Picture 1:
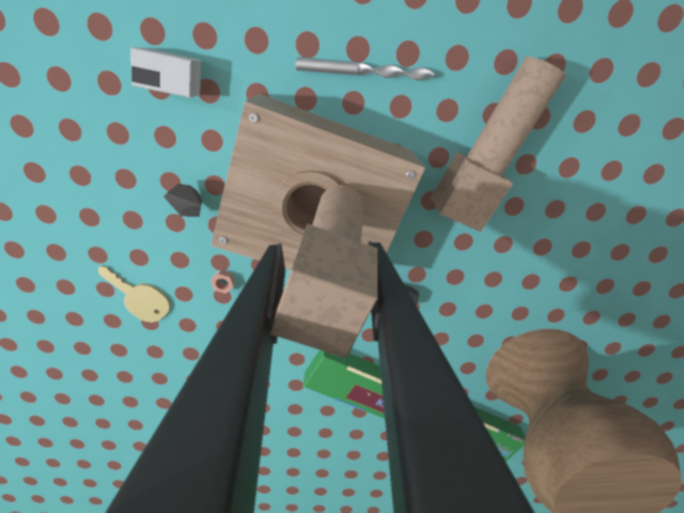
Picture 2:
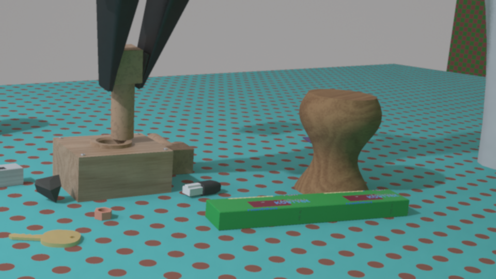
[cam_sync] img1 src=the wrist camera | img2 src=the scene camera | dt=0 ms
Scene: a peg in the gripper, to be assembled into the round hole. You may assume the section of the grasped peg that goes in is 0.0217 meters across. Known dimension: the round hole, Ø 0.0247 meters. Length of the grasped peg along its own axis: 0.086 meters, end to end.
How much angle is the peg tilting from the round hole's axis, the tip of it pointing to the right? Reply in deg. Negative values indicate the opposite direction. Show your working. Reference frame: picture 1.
Tip at (341, 205)
50 mm back along its center line: (331, 257)
If it were straight, that would be at (343, 250)
The difference has a component of 10.4 px to the left
At about 2.6 px/mm, that's 10.4 / 2.6 = 4.0 mm
Its tail end leans asin(4.0 / 50) = 5° that way, so its tip points to the right
So: 5
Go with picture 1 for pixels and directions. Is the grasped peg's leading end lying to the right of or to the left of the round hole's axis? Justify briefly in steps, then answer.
Tip at (341, 205), round hole at (310, 209)
Gap along the axis ≈ 1.3 mm
Pushed straight in, it lands at (341, 205)
Its miss has a component of 30.5 px to the right
Scale that way ≈ 2.01 px/mm
Offset = 30.5 / 2.01 = 15.2 mm
So: right
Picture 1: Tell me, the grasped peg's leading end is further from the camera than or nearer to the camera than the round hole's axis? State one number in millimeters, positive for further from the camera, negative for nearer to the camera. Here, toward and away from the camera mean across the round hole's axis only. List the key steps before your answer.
Picture 1: tip at (341, 205), round hole at (310, 209)
Picture 2: tip at (122, 136), round hole at (111, 140)
Let g be the gap along the axis, d the offset away from picture 1's camera, and s the offset to the right in picture 1
s ≈ 15.2 mm
In picture 1 it looks -4.5 mm out along the axis: 0.35 g + 0.93 d - 0.1 s = -4.5
In picture 2 it looks 4.1 mm out along the axis: 0.97 g - 0.19 d + 0.14 s = 4.1
Solving: g = 1.3 mm, d = -3.7 mm
So: -3.7
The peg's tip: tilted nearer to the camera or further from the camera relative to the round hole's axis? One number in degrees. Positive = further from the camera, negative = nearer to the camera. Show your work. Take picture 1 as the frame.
If it were straight, the peg would be seen about 19° from end-on
It's seen about 24° from end-on
Its tail end leans 24 - 19 = 5° further from the camera, so its tip points nearer to the camera
So: -5
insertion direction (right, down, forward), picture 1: [-0.01, -0.45, 0.89]
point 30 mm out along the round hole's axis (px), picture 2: (112, 109)
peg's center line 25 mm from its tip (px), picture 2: (122, 111)
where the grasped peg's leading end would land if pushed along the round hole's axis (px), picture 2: (122, 138)
